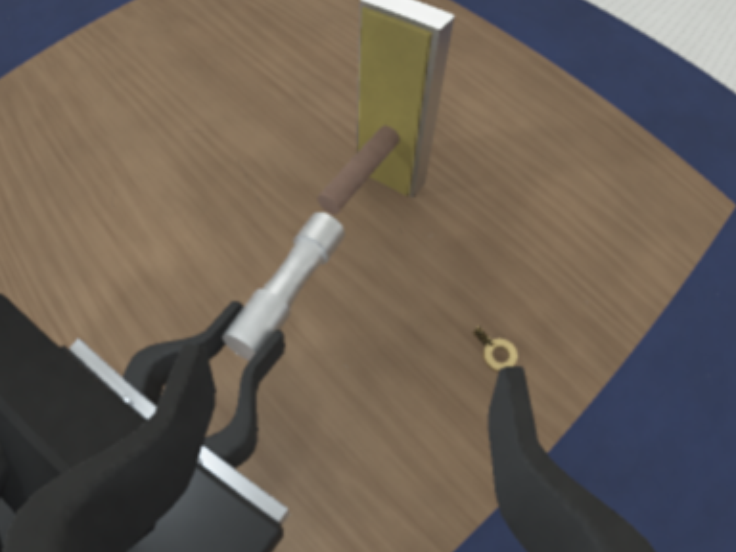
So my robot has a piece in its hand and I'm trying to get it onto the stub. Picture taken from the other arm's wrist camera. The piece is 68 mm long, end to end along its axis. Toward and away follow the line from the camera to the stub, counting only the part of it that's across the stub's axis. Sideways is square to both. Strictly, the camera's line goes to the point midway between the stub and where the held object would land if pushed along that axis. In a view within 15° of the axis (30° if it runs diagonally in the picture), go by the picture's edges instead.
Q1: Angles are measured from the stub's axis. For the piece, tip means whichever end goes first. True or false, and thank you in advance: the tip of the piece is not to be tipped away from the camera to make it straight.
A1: True

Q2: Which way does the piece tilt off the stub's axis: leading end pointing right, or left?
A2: left

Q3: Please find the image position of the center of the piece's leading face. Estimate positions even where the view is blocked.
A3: [327, 226]

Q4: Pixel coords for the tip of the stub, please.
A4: [328, 204]

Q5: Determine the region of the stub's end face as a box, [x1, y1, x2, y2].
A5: [317, 194, 338, 214]

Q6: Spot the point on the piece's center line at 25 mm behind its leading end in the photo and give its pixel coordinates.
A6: [298, 267]

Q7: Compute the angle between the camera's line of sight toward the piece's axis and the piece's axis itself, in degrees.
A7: 56.7

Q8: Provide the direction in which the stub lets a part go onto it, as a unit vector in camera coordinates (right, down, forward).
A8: [0.52, -0.74, 0.42]

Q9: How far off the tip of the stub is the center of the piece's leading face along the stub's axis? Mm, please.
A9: 7.5 mm

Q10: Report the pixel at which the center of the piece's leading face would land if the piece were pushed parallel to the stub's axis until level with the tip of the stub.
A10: [337, 215]

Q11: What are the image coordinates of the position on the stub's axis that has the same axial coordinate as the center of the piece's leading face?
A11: [318, 216]
